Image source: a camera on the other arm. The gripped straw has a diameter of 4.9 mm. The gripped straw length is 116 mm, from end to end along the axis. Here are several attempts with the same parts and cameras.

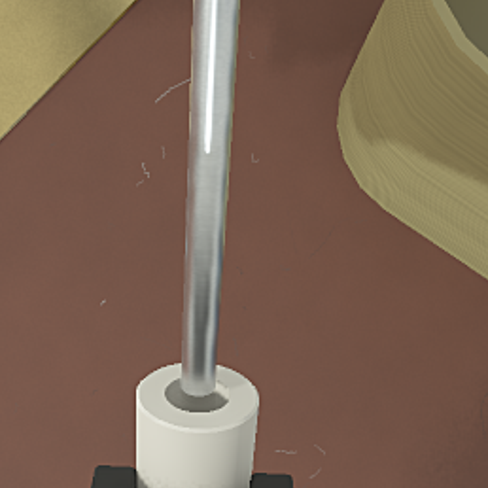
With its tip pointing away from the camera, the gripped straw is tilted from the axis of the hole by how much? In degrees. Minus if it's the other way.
0
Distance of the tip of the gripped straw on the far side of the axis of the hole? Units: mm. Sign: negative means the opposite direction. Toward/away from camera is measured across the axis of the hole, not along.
0.0
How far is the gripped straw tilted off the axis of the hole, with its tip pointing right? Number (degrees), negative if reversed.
0
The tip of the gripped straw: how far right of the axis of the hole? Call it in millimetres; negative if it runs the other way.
0.0
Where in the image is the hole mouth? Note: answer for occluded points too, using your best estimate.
(197, 393)
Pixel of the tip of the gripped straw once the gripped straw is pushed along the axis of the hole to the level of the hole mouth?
(197, 393)
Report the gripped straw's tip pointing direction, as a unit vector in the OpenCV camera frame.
[-0.04, 0.79, 0.62]

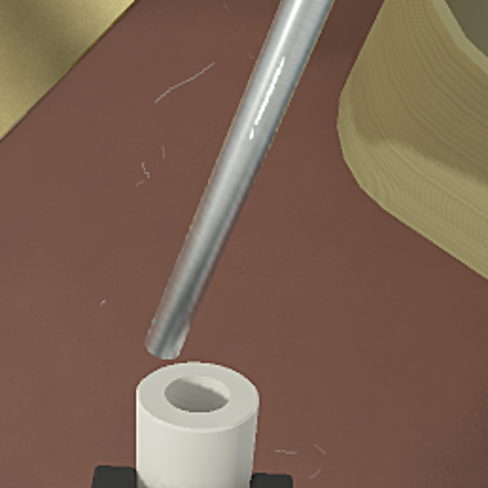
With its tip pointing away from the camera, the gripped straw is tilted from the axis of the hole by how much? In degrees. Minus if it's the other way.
5
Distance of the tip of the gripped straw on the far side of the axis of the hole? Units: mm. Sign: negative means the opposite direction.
-0.9
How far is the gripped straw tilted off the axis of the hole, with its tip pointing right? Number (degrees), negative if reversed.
-18
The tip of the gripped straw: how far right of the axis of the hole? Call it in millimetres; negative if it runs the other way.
-5.1
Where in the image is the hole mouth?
(197, 393)
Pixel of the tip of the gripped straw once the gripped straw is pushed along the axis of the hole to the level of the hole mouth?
(161, 396)
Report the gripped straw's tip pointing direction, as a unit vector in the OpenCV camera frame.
[-0.35, 0.68, 0.64]

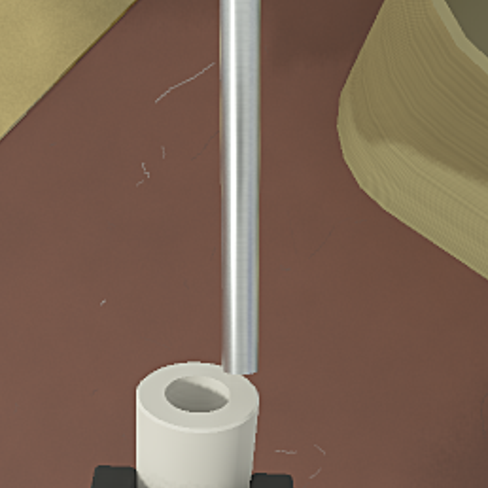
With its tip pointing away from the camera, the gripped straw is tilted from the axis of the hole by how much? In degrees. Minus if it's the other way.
-18
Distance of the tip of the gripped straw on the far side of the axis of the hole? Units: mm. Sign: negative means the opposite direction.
-0.9
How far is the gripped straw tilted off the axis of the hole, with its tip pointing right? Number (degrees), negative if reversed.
4
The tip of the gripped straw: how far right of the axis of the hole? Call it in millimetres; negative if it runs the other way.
5.7
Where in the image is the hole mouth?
(197, 393)
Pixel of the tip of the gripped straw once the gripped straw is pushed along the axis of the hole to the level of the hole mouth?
(237, 400)
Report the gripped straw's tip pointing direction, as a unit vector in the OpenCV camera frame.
[0.02, 0.94, 0.35]

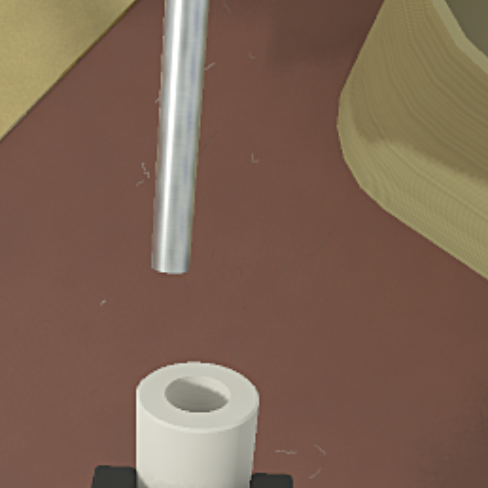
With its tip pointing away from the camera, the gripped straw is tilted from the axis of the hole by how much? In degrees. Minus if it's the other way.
-11
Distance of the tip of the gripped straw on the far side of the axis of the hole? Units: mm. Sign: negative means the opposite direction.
0.2
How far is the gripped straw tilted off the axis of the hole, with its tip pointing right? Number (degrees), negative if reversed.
-2
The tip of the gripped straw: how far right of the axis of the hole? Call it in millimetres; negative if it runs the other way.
-4.2
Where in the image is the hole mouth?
(197, 393)
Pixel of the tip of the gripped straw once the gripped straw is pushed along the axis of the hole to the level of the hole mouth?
(167, 391)
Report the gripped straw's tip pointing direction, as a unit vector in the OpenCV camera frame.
[-0.08, 0.89, 0.45]

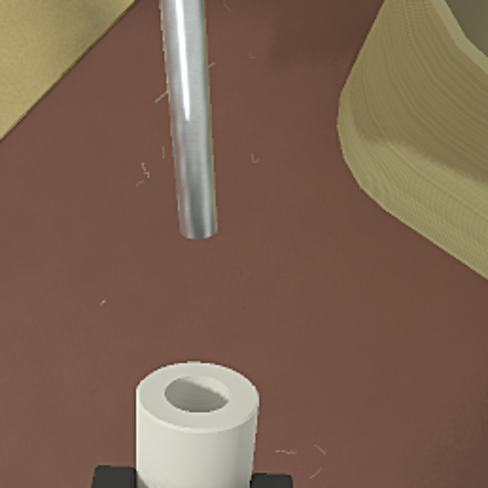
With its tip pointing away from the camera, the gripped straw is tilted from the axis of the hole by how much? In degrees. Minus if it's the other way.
5
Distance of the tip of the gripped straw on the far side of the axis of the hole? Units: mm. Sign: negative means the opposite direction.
6.5
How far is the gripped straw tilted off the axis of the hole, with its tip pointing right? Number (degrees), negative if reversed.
6
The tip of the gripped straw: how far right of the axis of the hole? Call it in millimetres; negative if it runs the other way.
-0.9
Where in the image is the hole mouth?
(197, 393)
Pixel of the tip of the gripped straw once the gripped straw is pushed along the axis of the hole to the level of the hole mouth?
(192, 368)
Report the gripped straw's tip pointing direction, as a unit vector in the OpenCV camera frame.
[0.06, 0.72, 0.69]

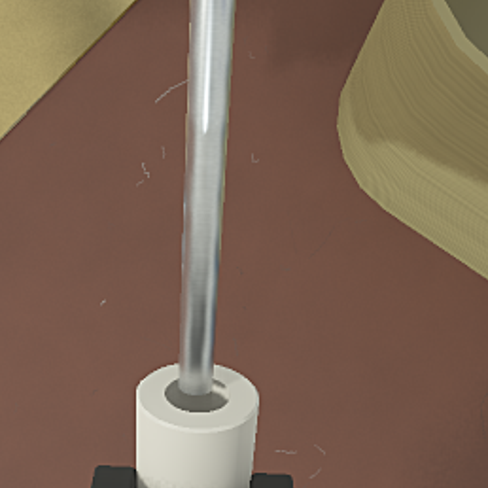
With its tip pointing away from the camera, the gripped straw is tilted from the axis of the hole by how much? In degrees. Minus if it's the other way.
-2
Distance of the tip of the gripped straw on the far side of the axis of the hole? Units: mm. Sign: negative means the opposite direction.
1.5
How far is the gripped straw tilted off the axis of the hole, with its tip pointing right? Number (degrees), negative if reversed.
0
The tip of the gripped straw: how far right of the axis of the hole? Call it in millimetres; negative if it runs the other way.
-0.4
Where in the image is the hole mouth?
(197, 393)
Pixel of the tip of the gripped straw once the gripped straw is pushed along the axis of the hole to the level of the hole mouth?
(195, 387)
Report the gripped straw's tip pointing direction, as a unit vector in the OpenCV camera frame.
[-0.04, 0.81, 0.58]

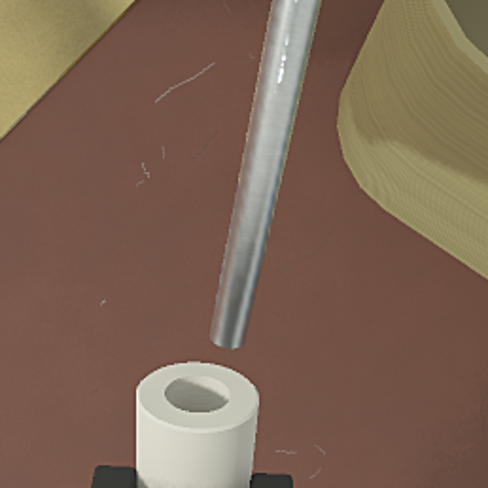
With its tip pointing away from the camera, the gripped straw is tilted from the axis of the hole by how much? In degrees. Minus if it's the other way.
3
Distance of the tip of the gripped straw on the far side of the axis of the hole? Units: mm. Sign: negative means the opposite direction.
-0.6
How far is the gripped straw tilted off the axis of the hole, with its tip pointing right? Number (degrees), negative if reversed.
-6
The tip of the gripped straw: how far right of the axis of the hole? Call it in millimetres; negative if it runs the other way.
3.6
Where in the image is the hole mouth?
(197, 393)
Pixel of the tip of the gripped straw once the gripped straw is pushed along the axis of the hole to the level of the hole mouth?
(223, 397)
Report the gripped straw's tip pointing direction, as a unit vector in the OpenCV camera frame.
[-0.15, 0.74, 0.65]

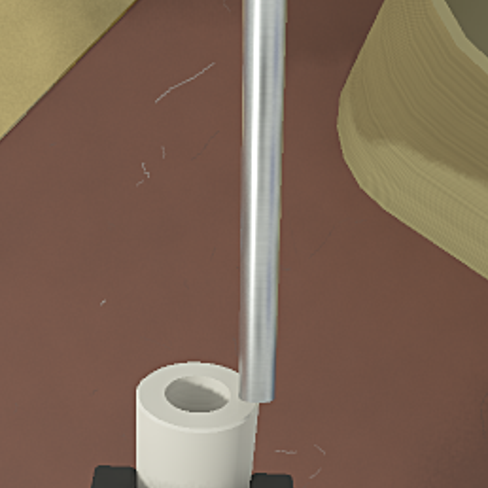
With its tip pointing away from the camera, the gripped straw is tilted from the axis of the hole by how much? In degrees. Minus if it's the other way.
-16
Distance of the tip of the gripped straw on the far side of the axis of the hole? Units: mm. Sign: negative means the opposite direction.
-4.3
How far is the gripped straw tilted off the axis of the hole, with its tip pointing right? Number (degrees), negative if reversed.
4
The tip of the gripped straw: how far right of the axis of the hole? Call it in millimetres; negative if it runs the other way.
8.2
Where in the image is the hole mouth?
(197, 393)
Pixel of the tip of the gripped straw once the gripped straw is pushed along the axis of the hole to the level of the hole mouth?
(255, 415)
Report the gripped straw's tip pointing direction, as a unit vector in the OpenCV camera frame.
[0.01, 0.92, 0.38]
